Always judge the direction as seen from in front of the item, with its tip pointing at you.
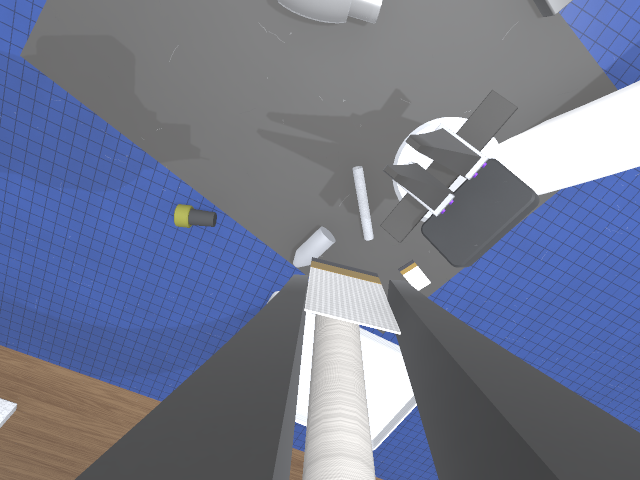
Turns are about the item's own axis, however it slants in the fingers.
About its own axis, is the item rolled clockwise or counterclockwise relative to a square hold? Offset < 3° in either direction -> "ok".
counterclockwise
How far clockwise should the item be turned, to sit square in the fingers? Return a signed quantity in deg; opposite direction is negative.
11
